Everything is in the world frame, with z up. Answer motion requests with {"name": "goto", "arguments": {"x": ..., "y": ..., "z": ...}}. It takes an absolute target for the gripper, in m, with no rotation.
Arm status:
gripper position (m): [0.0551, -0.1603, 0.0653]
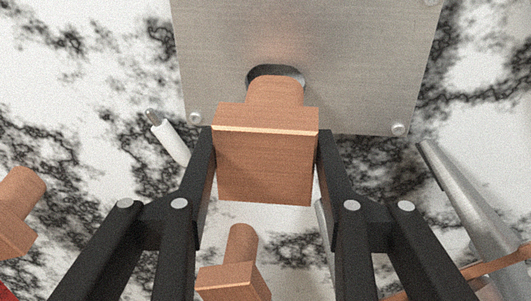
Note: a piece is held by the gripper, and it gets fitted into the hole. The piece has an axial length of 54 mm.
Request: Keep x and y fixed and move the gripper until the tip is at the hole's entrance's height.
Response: {"name": "goto", "arguments": {"x": 0.0551, "y": -0.1603, "z": 0.0578}}
